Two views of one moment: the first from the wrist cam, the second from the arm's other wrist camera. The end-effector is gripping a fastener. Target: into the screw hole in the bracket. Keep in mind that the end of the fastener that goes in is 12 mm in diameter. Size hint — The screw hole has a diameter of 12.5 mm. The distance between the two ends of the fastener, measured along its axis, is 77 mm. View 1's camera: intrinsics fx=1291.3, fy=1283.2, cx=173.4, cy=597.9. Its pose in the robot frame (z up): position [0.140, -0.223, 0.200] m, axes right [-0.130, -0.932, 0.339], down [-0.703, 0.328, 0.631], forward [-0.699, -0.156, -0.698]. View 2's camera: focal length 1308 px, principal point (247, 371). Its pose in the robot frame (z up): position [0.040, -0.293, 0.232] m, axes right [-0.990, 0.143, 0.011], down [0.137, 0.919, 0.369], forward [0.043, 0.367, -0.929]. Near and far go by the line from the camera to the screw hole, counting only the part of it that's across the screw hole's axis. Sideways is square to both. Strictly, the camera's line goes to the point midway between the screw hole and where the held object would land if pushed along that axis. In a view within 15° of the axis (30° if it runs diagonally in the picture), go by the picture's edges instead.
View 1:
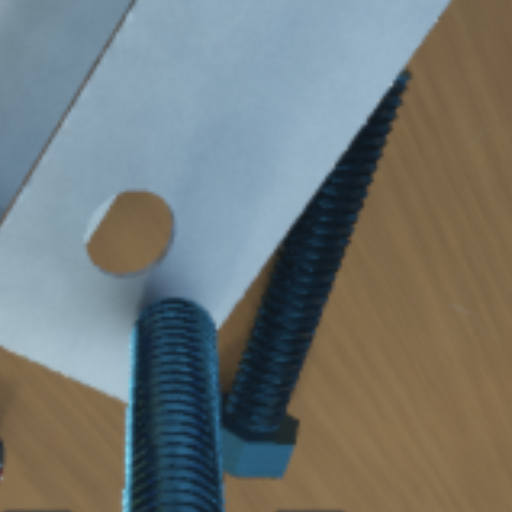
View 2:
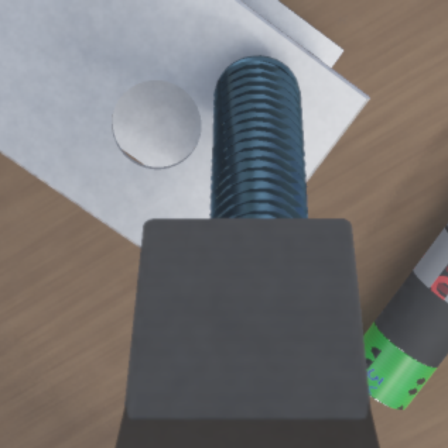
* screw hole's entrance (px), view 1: (131, 235)
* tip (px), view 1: (174, 333)
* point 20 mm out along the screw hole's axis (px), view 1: (183, 306)
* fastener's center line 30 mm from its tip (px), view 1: (174, 457)
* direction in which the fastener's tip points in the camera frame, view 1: [0.00, -0.66, 0.75]
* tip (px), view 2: (257, 92)
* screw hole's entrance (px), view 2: (156, 125)
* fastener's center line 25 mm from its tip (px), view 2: (258, 195)
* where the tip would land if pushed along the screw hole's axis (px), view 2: (257, 88)
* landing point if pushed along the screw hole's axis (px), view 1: (167, 322)

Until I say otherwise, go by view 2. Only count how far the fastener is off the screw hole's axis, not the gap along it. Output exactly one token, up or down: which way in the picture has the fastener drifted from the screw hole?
up

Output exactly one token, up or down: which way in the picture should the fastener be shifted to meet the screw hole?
down

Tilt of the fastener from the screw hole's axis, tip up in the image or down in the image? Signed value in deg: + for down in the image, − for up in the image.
-20

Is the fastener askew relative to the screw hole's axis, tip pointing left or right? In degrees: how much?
right, 1°

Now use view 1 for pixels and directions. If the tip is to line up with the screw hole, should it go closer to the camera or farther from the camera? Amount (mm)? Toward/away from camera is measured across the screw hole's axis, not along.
closer, 14.6 mm

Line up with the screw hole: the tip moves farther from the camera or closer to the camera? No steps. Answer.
closer
